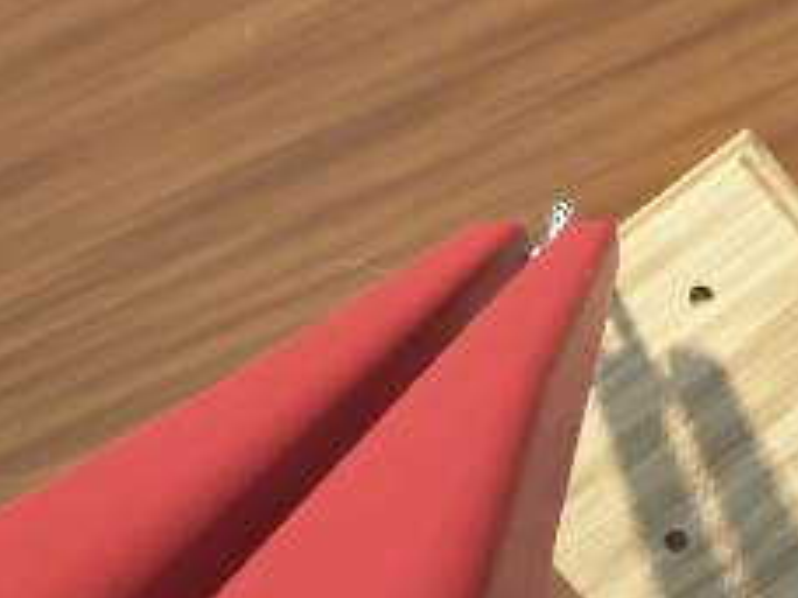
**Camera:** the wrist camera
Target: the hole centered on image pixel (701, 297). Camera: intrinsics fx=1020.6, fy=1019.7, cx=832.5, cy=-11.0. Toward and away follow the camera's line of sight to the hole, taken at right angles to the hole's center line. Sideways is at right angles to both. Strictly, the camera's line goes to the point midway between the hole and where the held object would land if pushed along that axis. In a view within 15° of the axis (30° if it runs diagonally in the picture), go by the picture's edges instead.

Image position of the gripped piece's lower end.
(562, 212)
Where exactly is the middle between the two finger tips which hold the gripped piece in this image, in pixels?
(545, 245)
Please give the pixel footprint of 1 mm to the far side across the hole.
6.8
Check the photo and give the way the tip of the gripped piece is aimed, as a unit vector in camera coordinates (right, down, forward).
[-0.13, -0.14, 0.98]
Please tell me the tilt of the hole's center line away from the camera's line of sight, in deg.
26°
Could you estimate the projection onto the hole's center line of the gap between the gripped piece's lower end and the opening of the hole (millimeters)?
2 mm
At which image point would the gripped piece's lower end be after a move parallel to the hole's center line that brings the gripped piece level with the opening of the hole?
(566, 206)
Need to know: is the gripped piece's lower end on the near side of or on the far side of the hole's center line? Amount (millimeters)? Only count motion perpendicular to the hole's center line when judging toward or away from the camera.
Near side, 4 mm
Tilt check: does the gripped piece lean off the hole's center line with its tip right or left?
Left
